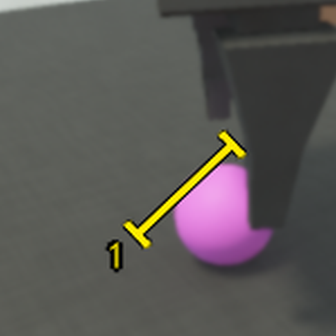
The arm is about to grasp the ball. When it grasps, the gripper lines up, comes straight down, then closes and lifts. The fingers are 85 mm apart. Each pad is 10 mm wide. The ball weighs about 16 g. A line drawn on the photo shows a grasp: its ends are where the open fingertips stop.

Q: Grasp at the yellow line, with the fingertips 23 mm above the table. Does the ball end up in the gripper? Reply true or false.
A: false
